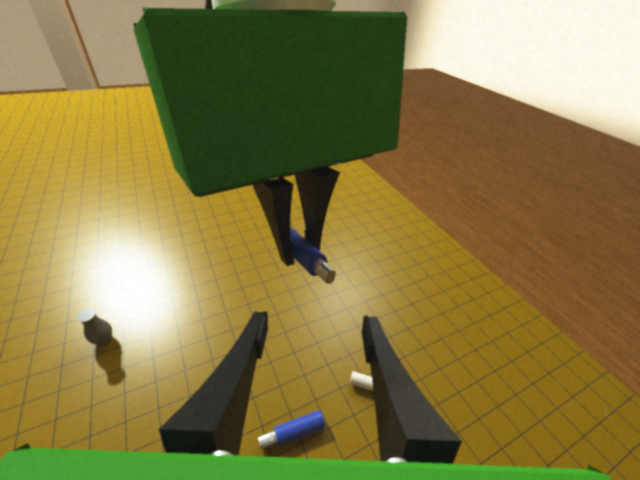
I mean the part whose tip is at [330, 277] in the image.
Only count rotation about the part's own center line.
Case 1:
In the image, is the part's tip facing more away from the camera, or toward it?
toward
